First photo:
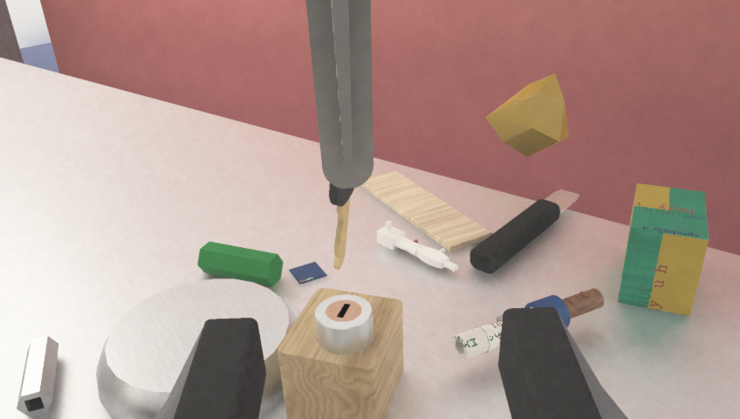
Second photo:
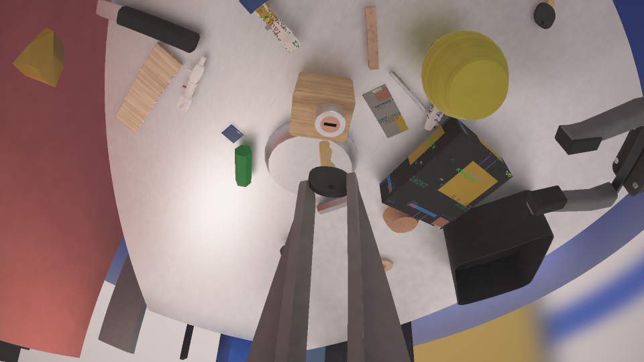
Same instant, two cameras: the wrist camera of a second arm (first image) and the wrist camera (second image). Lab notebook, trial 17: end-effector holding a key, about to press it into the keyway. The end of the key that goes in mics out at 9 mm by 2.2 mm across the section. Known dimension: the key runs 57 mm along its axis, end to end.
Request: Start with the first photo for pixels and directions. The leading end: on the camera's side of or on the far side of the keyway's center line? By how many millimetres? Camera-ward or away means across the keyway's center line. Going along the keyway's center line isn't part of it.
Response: far side, 3.5 mm

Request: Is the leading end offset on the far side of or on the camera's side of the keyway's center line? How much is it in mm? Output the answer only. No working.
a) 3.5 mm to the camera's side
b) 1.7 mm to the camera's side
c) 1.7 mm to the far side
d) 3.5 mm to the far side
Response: d

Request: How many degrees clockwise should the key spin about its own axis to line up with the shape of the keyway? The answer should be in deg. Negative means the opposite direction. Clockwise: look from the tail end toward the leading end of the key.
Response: -1

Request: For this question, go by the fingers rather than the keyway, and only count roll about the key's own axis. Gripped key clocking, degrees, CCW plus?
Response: -24°

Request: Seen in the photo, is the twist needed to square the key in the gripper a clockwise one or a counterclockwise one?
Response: It's a counterclockwise twist.

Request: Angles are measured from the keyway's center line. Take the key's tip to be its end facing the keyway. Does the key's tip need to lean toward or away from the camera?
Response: It needs to lean toward the camera.

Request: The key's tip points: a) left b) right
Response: a

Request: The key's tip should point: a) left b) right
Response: b
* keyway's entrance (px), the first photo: [343, 310]
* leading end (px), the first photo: [338, 267]
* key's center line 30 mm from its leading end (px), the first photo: [343, 205]
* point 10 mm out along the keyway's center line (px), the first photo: [342, 290]
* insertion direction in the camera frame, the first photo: [0.04, 0.89, 0.45]
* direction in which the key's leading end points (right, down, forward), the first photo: [-0.09, 0.83, 0.55]
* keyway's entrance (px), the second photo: [330, 124]
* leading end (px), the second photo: [325, 142]
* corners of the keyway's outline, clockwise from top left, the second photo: [324, 122], [336, 124], [336, 127], [323, 125]
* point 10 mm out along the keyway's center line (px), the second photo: [330, 132]
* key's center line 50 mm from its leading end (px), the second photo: [330, 186]
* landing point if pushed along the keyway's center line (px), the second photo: [326, 126]
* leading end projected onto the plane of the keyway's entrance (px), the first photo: [340, 305]
